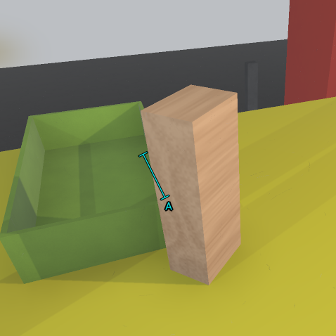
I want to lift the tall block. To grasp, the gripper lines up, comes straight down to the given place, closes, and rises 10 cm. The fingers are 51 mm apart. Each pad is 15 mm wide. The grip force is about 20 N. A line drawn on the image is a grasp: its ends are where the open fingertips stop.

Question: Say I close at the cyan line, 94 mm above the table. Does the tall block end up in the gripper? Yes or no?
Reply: No
